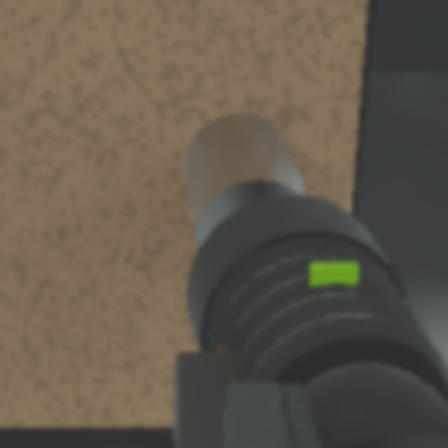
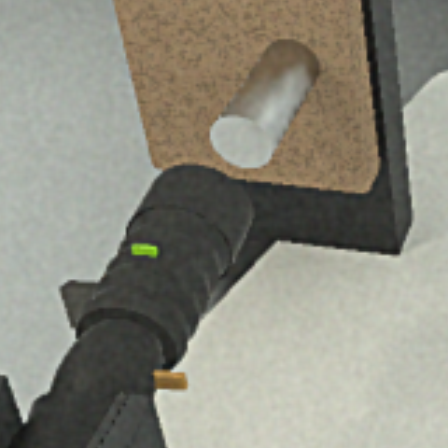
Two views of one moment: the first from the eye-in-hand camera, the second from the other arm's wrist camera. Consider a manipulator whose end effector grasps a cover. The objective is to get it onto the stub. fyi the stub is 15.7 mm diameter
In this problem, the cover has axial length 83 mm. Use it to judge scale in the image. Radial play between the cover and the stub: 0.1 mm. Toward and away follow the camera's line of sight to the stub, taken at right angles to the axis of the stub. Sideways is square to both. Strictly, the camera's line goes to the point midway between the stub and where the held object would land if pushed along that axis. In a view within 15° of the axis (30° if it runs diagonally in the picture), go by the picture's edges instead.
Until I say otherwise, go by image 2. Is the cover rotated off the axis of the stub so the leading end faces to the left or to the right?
left
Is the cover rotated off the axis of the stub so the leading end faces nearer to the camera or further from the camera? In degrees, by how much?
3 deg further
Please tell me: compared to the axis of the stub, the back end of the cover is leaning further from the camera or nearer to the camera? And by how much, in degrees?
3 deg nearer
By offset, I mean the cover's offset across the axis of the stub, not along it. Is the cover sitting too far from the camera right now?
No
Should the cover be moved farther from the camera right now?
Yes
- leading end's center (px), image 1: (283, 289)
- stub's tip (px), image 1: (256, 239)
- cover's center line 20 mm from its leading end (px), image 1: (317, 358)
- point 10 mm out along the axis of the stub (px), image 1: (263, 266)
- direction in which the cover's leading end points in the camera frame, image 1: [-0.08, -0.49, 0.87]
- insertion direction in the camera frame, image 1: [0.00, -0.50, 0.87]
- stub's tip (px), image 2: (241, 142)
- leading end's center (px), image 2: (202, 203)
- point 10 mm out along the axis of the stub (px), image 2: (223, 171)
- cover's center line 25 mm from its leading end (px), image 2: (154, 293)
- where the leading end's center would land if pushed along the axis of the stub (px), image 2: (244, 137)
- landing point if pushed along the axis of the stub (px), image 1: (266, 225)
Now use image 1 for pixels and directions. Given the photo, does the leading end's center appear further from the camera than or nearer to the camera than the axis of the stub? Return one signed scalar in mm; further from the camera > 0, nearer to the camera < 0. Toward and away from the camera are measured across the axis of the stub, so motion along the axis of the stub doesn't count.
-1.4
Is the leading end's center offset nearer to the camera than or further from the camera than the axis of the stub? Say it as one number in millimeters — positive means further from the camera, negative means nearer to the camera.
-1.4
